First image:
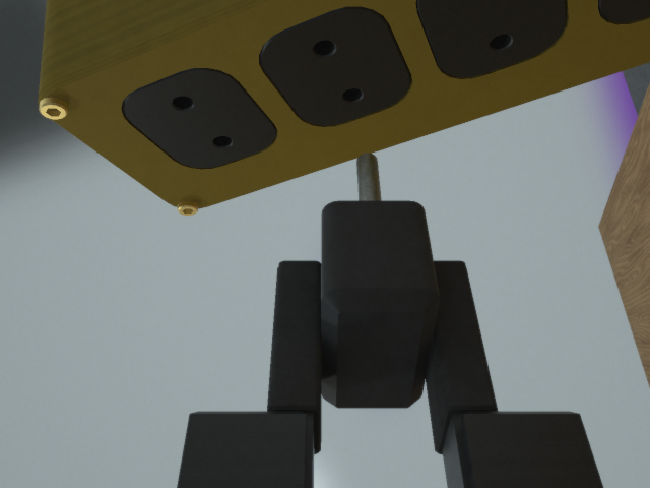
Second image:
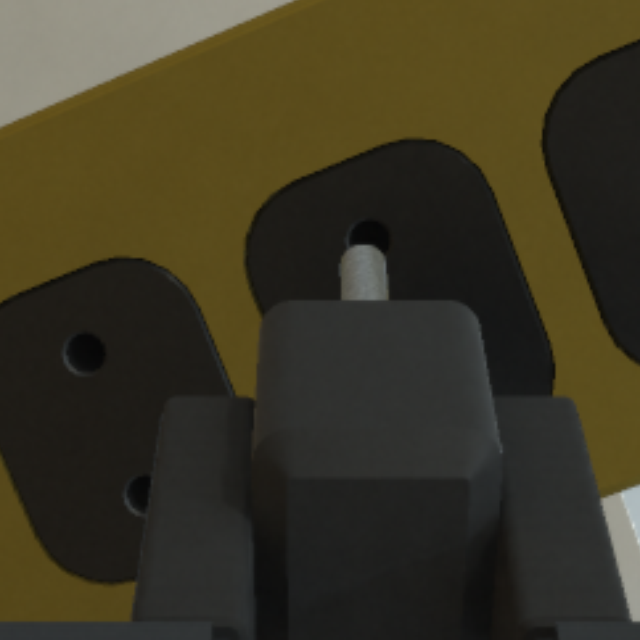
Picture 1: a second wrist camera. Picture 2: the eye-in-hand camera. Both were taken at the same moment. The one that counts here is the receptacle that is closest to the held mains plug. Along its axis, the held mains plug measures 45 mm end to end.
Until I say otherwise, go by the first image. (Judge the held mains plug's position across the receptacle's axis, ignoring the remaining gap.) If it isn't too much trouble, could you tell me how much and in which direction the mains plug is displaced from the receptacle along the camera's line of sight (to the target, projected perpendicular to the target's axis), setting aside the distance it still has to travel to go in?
0.9 mm away from the camera
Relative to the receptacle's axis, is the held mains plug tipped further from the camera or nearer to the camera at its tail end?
nearer
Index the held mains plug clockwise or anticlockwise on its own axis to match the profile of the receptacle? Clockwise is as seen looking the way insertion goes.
anticlockwise
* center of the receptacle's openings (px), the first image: [339, 73]
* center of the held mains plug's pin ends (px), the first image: [364, 195]
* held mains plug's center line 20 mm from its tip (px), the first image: [369, 260]
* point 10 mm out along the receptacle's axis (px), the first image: [344, 107]
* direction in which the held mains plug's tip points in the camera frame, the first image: [0.00, -0.69, 0.72]
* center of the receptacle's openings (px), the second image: [398, 315]
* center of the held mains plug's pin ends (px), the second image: [361, 349]
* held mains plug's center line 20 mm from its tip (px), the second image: [366, 456]
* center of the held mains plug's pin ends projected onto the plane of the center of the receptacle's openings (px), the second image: [388, 309]
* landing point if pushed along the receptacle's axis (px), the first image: [344, 75]
